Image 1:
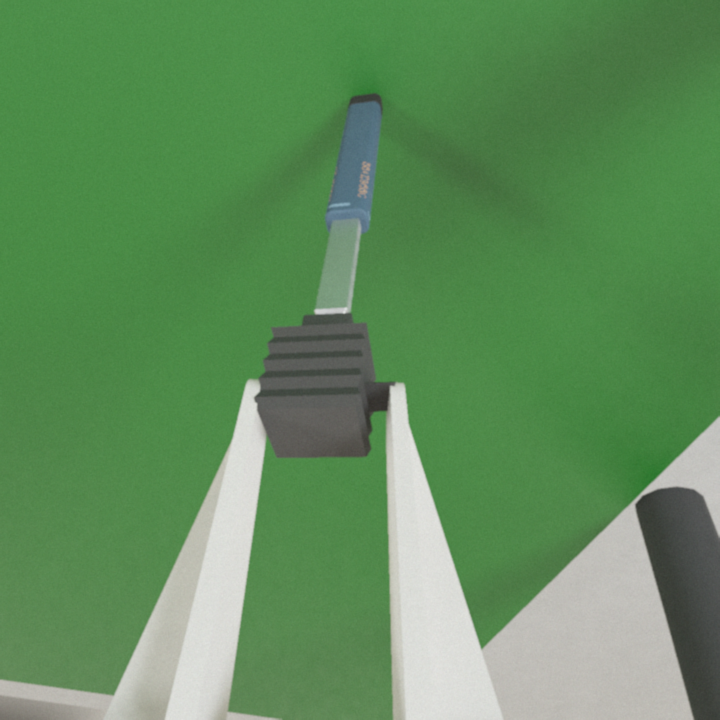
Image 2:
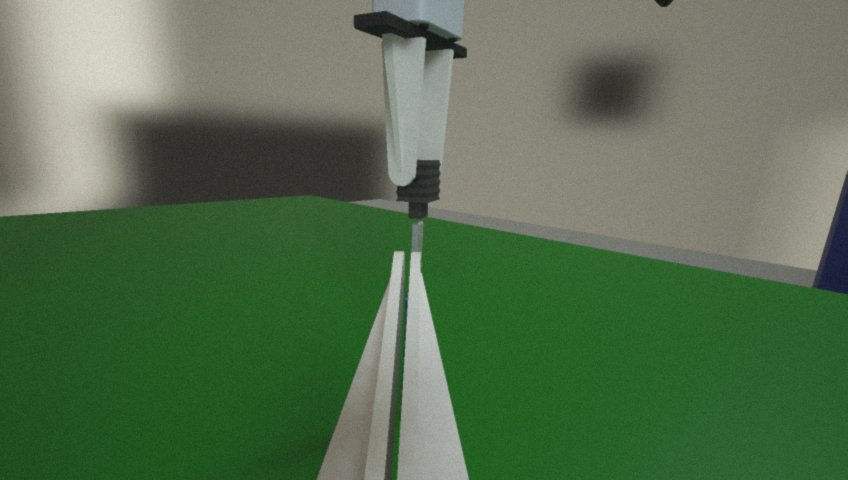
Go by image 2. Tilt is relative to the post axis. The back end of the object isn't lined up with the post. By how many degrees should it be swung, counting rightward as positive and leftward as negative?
+2°
